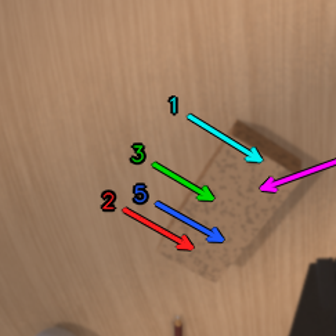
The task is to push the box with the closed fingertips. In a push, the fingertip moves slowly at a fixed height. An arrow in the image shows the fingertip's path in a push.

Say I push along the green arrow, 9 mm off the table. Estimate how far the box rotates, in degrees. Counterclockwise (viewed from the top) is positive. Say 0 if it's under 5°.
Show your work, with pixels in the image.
The push goes from (154, 164) to (211, 198).
In the image, it goes mostly right.
The center of mass is at (224, 208). Projected to the push's height, it's at (225, 204).
The push's line passes through the center of mass.
Pushing right, through the center of mass, slides it with almost no turn.
Answer: 0
